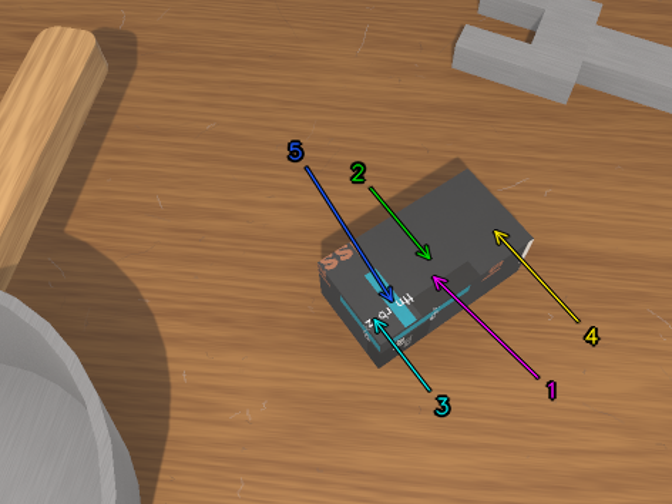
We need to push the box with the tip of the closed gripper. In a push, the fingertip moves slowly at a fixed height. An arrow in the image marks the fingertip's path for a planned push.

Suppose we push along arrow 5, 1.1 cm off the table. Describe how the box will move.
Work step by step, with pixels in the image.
The push goes from [306, 167] to [391, 300].
In the image, it goes mostly down.
The center of mass is at [424, 266].
The push's line passes left of the center of mass.
Pushing down, left of the center of mass, turns it counterclockwise.
Answer: It slides, and turns counterclockwise by about 35° (seen from above).
